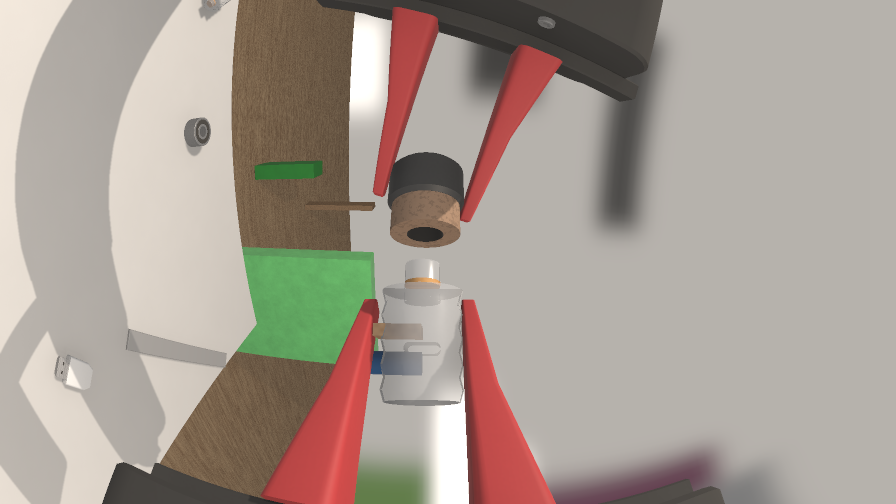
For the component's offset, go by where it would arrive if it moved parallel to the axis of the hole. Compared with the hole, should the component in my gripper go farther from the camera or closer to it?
It should go farther from the camera.
